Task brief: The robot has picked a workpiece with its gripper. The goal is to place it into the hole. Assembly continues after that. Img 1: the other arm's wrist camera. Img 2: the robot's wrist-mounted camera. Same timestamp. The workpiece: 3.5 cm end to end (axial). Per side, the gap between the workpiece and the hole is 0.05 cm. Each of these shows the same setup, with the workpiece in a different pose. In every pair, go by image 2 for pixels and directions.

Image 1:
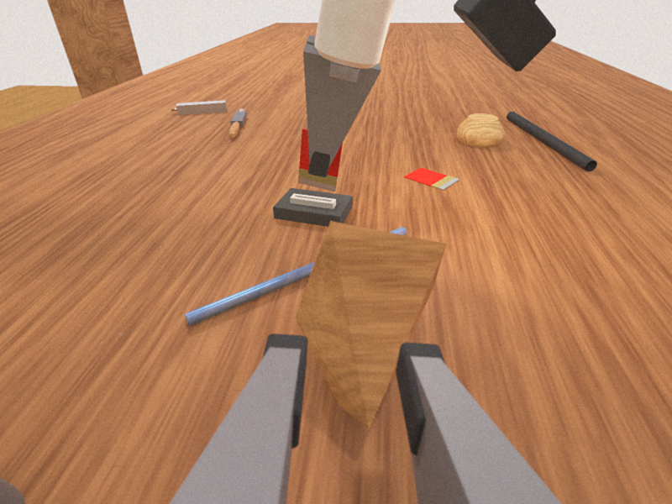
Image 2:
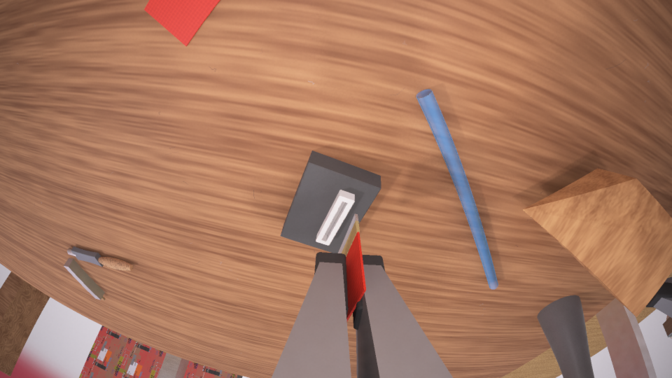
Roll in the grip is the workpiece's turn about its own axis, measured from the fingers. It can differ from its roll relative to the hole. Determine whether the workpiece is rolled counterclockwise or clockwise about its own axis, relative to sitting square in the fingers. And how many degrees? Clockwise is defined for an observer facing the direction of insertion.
Clockwise, 13°
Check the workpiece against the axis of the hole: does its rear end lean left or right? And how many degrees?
Right, 5°
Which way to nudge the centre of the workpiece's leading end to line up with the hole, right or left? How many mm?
Left, 5 mm
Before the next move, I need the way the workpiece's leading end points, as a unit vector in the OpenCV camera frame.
[-0.02, -0.52, 0.85]

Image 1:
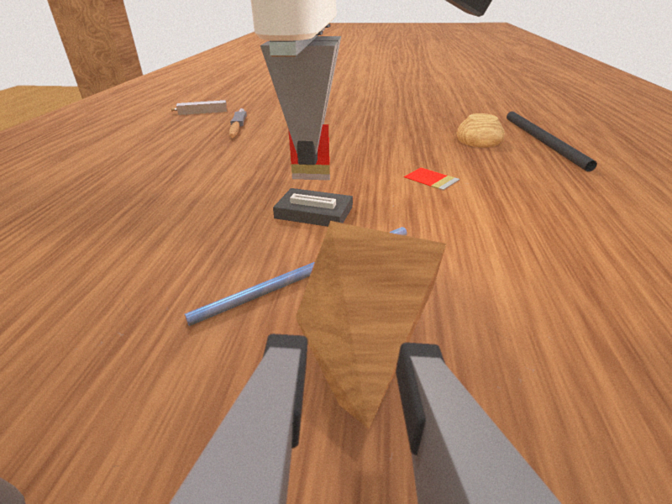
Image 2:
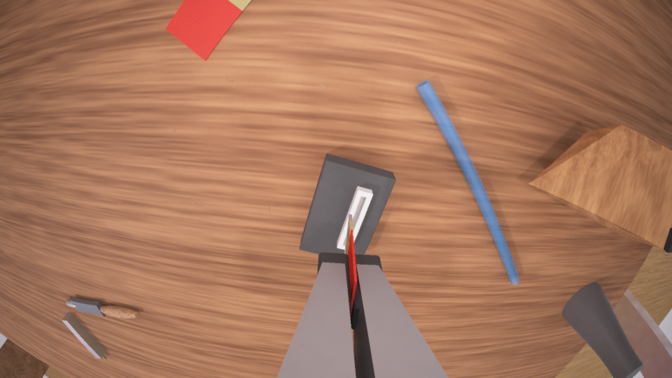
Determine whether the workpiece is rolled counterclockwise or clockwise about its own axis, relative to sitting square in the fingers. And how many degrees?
0°
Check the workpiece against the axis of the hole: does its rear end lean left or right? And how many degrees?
0°
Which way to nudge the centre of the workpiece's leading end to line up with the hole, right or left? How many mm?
Right, 3 mm
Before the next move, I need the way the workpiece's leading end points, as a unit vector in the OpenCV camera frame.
[0.00, -0.44, 0.90]

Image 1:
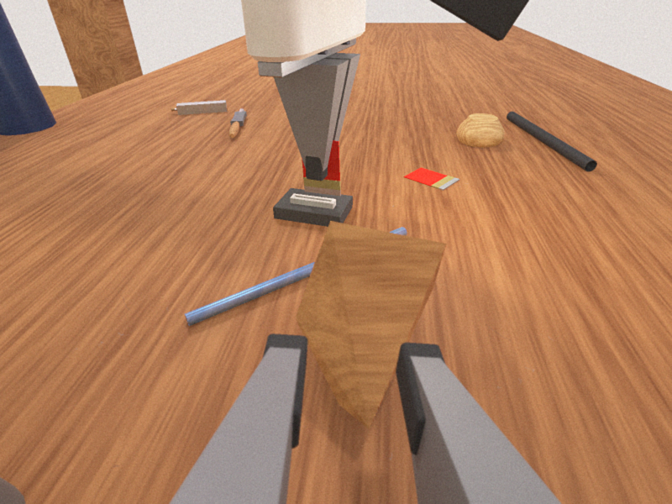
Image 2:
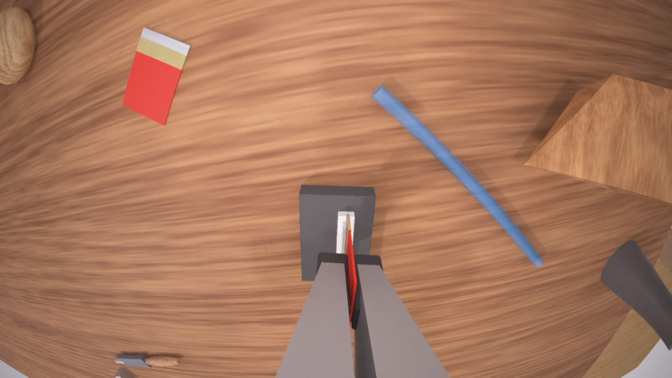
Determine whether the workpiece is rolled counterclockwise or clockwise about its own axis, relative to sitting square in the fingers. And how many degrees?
Counterclockwise, 1°
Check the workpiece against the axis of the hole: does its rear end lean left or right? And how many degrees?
Right, 1°
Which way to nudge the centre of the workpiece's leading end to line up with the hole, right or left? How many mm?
0 mm
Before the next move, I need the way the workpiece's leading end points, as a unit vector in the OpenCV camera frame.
[-0.03, -0.46, 0.89]

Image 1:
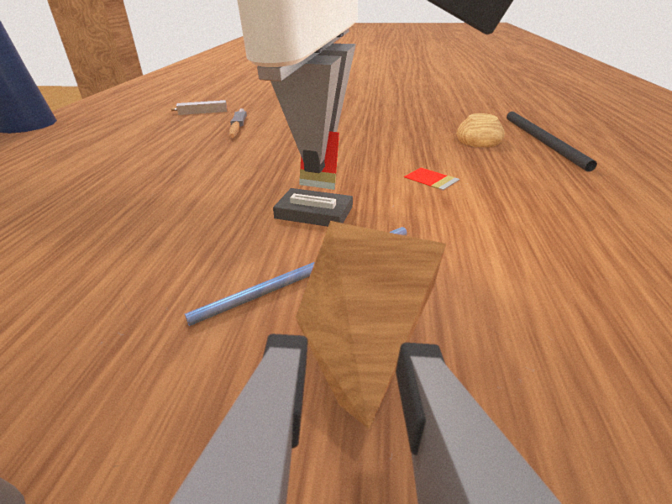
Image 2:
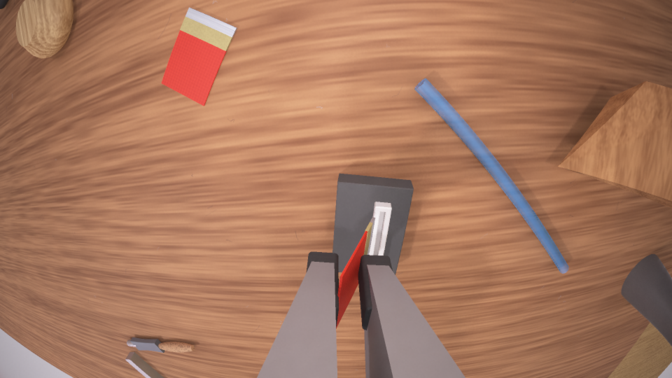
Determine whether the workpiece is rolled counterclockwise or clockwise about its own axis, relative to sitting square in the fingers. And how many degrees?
0°
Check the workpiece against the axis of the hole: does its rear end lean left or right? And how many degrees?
Left, 16°
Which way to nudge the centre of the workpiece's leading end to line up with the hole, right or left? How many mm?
Right, 4 mm
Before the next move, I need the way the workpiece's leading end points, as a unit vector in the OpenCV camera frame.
[0.35, -0.38, 0.85]

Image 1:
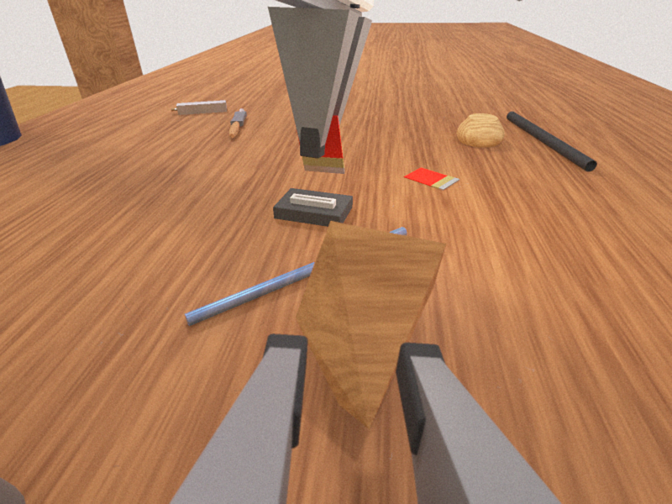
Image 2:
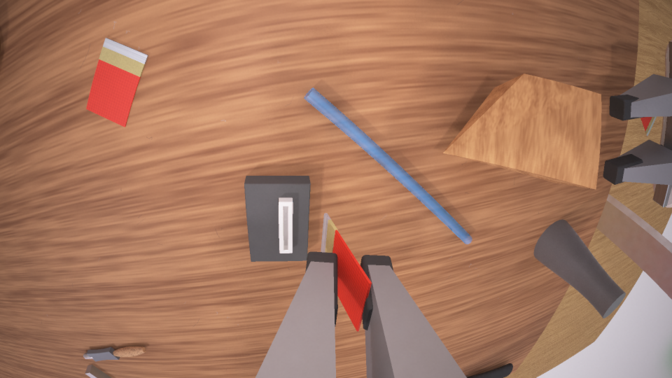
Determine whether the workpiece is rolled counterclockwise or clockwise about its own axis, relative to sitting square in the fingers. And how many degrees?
Clockwise, 1°
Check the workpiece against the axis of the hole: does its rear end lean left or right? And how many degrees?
Right, 13°
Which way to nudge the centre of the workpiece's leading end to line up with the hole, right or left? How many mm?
Left, 15 mm
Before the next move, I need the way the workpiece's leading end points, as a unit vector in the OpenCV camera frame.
[-0.38, -0.49, 0.79]
